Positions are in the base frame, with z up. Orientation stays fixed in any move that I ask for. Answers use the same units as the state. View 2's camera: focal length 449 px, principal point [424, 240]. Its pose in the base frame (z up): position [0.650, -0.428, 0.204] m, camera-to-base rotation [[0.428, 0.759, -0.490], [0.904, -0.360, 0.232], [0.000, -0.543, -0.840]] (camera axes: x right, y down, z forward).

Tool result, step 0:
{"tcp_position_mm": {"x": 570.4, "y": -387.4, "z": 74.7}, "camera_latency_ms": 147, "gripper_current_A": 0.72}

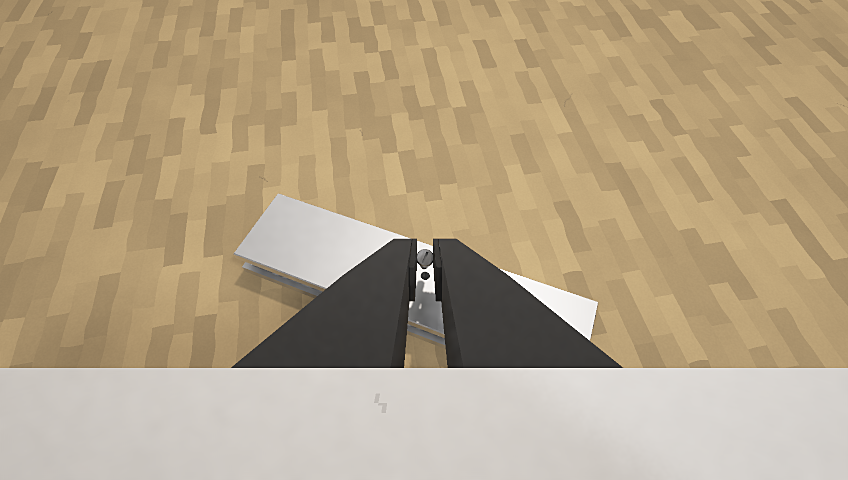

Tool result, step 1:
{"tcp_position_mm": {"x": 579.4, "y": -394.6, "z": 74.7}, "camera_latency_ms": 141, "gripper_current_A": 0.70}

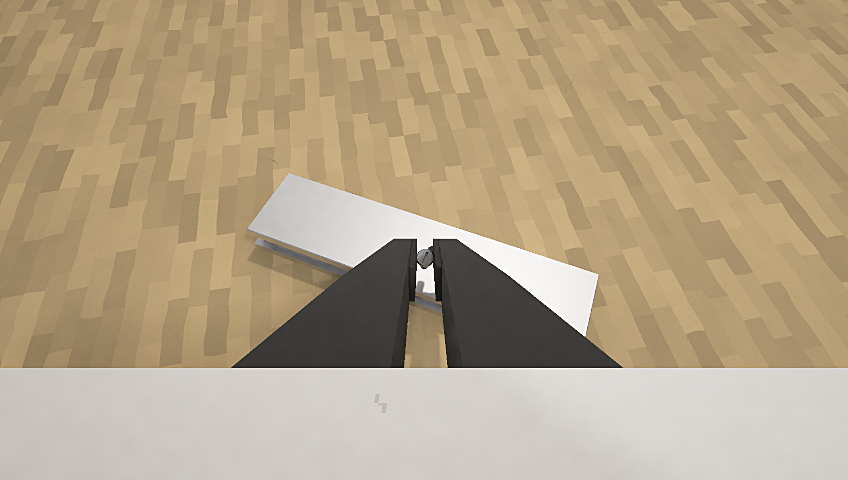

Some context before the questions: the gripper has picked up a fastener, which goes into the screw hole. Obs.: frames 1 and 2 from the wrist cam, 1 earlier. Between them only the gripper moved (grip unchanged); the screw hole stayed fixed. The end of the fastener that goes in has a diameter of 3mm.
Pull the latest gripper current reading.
0.70 A
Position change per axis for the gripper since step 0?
{"x": 9.0, "y": -7.2, "z": 0.0}
